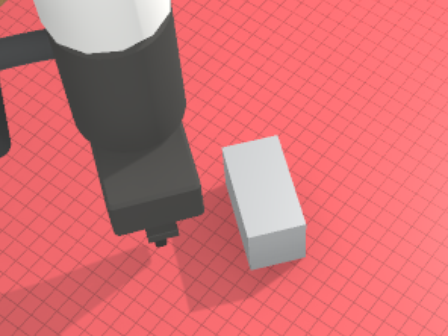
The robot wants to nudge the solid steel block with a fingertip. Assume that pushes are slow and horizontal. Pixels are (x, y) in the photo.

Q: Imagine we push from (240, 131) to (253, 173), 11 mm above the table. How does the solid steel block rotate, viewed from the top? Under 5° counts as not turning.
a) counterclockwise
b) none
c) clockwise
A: b
